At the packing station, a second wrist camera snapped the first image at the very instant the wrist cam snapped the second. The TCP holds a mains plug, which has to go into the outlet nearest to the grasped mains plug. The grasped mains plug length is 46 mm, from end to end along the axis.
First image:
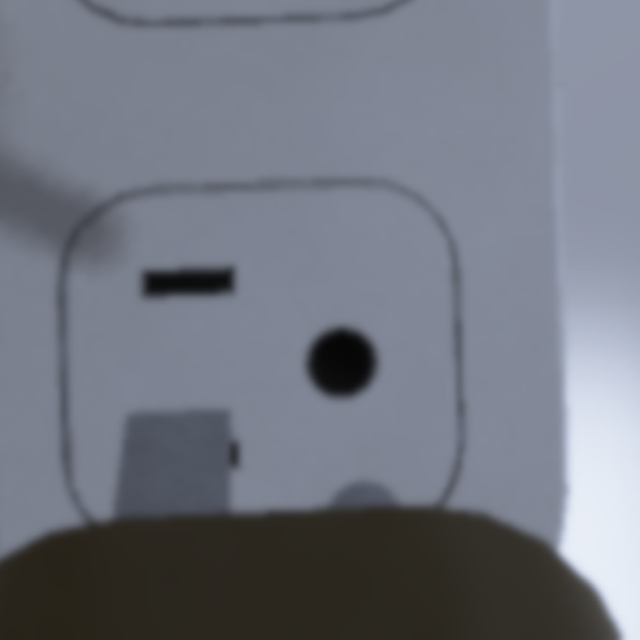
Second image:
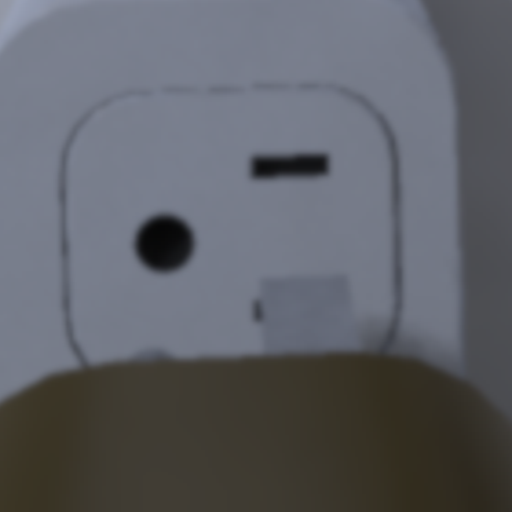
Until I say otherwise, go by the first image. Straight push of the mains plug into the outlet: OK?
Yes. It's lined up and straight, so push it straight in.
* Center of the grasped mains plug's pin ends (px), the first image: (266, 518)
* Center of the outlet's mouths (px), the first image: (261, 366)
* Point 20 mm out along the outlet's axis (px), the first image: (264, 547)
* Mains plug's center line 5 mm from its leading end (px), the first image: (268, 576)
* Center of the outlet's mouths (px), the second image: (232, 240)
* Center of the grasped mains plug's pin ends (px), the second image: (234, 373)
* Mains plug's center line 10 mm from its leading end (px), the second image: (236, 471)
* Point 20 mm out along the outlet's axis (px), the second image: (237, 394)
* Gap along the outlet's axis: 0.018 m
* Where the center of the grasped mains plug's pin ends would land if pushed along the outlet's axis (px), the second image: (230, 241)
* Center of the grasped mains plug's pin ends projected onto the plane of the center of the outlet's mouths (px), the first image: (263, 364)
